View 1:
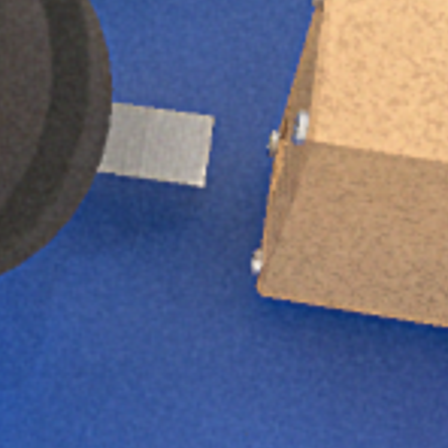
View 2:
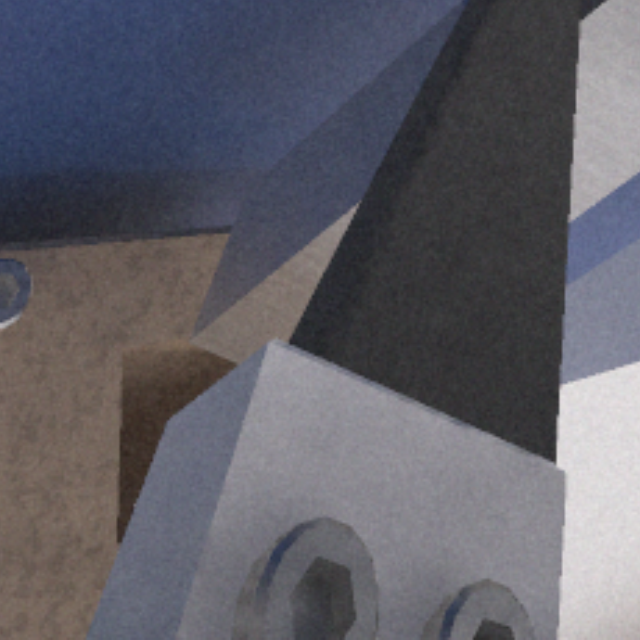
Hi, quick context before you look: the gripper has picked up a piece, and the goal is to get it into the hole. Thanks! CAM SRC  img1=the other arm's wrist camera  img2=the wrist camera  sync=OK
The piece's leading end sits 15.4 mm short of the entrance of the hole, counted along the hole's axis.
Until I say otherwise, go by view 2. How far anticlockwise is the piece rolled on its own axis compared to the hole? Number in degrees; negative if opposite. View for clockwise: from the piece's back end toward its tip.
-27
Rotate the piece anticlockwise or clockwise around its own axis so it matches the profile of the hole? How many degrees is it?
27 deg anticlockwise
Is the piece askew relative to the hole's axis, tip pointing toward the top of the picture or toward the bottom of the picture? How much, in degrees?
2 deg down
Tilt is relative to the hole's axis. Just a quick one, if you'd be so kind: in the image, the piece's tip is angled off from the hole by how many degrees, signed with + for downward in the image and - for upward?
+2°
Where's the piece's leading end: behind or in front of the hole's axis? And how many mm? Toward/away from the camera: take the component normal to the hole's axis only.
3 mm behind
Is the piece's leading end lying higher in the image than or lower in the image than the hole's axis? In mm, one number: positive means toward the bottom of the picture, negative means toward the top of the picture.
-6
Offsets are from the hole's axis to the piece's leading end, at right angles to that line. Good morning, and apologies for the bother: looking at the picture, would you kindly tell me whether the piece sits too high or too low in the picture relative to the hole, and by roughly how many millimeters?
Too high, by 6 mm
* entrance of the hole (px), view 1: (281, 152)
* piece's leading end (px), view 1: (208, 152)
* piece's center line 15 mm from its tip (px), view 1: (143, 143)
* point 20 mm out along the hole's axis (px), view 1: (191, 137)
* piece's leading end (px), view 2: (284, 289)
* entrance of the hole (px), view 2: (197, 424)
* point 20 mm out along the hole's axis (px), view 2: (309, 346)
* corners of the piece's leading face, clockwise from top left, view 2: (247, 188), (363, 246), (324, 401), (188, 342)
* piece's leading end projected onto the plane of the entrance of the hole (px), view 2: (202, 349)
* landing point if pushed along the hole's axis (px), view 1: (277, 164)
